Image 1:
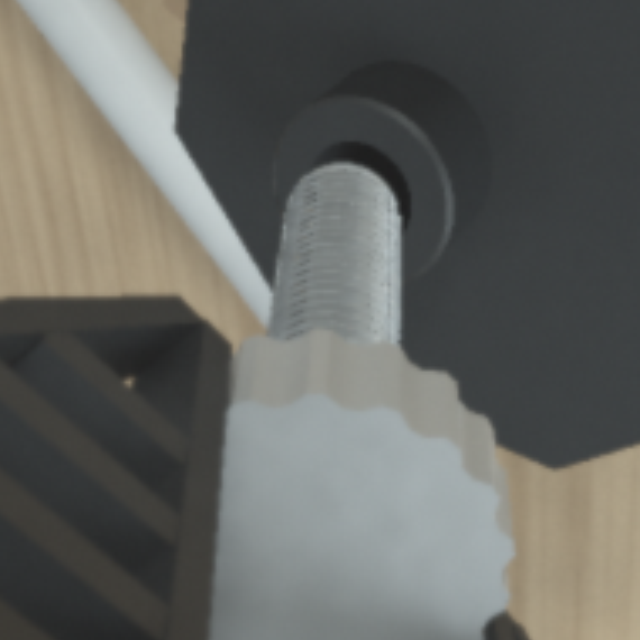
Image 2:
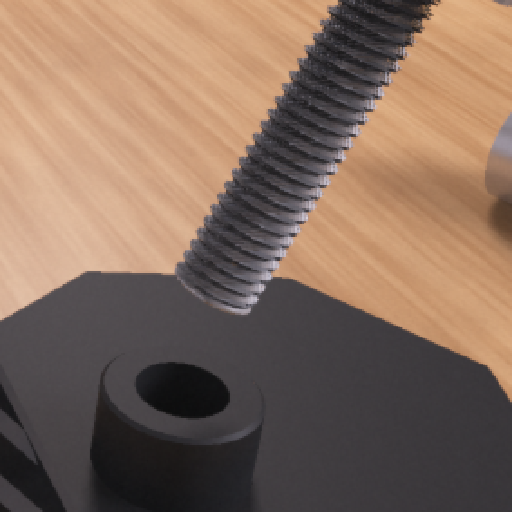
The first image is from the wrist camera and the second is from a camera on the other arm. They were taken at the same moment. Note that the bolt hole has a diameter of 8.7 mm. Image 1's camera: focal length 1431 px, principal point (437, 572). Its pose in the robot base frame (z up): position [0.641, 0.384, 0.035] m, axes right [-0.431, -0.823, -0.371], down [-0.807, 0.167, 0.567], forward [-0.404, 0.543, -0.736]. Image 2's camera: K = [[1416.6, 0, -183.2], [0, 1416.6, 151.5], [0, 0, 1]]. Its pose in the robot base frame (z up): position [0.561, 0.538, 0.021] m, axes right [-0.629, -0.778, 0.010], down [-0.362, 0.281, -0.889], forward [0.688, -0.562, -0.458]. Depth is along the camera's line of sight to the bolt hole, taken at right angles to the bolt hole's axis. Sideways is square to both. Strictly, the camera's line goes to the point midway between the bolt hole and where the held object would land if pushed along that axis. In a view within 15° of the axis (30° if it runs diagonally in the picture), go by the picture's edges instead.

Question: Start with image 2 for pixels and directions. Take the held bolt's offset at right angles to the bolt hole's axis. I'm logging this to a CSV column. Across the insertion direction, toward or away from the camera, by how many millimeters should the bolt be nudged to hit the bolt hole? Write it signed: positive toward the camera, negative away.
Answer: 3.6
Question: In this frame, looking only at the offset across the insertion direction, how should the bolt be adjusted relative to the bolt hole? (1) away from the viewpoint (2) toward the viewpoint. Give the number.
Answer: 2
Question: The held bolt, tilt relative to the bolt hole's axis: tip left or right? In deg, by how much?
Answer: left, 20°
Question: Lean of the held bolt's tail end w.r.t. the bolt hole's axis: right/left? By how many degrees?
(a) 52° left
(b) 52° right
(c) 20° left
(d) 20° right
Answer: d
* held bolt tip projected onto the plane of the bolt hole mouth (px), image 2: (198, 370)
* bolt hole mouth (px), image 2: (182, 389)
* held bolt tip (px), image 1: (342, 215)
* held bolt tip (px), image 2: (211, 291)
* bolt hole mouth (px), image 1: (359, 196)
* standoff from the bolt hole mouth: 8.9 mm
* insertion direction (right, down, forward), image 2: [-0.01, 0.89, 0.46]
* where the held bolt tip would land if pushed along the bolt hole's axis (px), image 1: (392, 169)
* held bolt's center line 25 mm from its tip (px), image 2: (353, 54)
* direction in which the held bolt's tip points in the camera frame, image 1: [-0.02, -0.61, 0.79]
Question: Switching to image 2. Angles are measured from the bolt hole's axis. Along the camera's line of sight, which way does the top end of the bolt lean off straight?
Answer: Away from the camera
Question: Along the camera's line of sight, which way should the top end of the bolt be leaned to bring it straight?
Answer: Toward the camera
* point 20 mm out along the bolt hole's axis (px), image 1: (234, 310)
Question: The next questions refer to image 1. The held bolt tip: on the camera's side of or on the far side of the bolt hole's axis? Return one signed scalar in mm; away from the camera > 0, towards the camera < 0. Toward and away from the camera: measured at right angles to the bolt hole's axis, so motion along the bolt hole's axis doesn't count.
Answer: -3.8
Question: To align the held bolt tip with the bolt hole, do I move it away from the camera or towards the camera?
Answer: away
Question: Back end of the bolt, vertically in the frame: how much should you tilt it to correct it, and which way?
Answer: 16°, up
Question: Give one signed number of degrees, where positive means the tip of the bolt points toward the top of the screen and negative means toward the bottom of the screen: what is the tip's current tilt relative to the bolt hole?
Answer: 16
